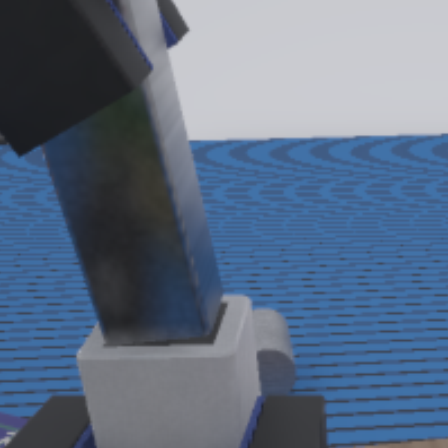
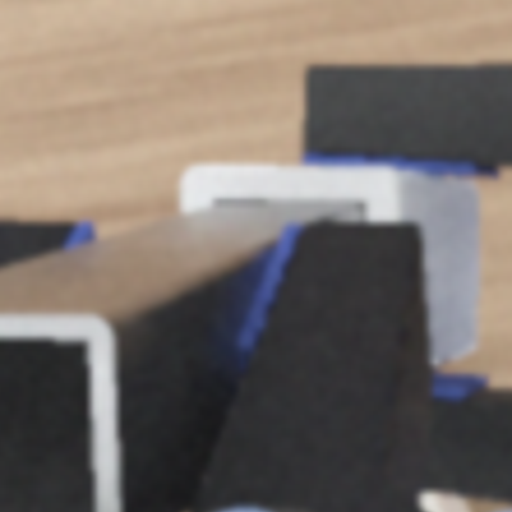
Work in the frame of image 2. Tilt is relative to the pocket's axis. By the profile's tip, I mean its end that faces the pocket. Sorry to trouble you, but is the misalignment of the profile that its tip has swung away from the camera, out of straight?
Yes

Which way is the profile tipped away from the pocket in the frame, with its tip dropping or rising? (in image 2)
rising
